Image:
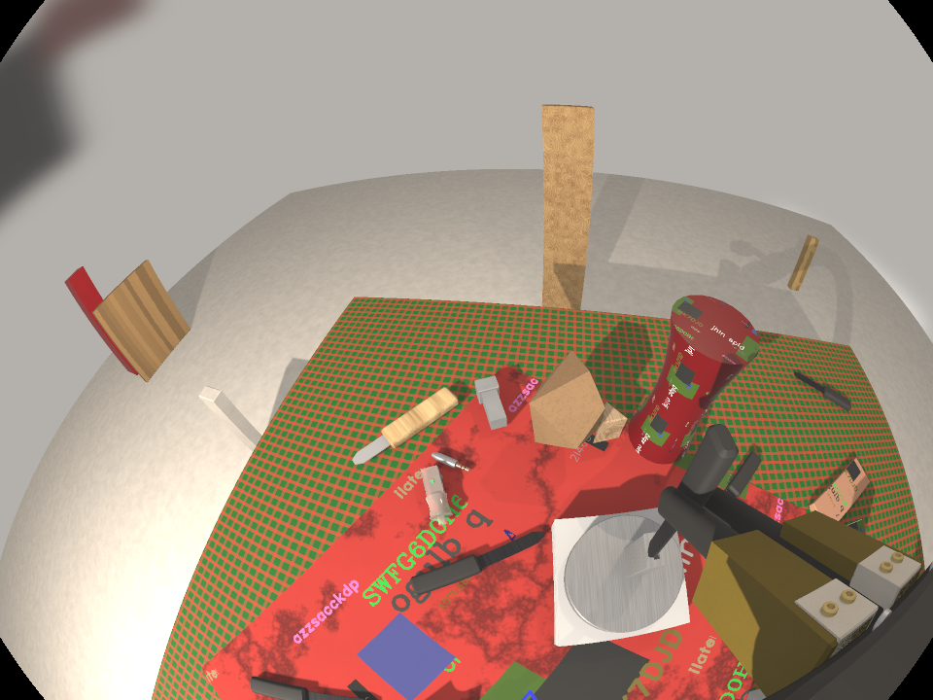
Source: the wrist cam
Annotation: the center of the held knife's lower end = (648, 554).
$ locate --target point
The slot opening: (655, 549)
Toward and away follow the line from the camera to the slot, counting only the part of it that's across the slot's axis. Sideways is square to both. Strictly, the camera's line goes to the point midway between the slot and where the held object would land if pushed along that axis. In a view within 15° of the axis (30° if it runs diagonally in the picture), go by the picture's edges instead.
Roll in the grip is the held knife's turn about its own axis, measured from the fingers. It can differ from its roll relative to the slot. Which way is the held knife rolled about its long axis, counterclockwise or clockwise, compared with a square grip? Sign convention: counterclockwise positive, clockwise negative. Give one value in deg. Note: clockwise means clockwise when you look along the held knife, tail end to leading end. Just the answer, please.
0

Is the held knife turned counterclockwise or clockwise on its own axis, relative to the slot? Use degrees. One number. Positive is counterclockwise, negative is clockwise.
-1

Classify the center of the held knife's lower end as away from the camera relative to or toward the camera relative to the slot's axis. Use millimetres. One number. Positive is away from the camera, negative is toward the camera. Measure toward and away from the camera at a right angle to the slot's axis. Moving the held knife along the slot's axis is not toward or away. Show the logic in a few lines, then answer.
Leading end at (648, 554), slot at (655, 549)
Gap along the axis ≈ 0.7 mm
Pushed straight in, it lands at (648, 554)
Its miss has a component of 8.8 px toward the camera
Scale that way ≈ 1.5 px/mm
Offset = 8.8 / 1.5 = 5.9 mm
=> -5.9

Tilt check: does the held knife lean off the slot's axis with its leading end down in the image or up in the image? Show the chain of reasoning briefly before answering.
Leading end at (648, 554)
50 mm back along its center line: (675, 518)
If it were straight, that would be at (683, 532)
The difference has a component of 16.6 px up in the image
At about 1.88 px/mm, that's 16.6 / 1.88 = 8.8 mm
Its tail end leans asin(8.8 / 50) = 10° that way, so its leading end points down in the image
=> Down
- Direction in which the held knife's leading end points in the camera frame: [0.15, 0.81, 0.57]
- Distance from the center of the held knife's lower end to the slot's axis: 5.9 mm
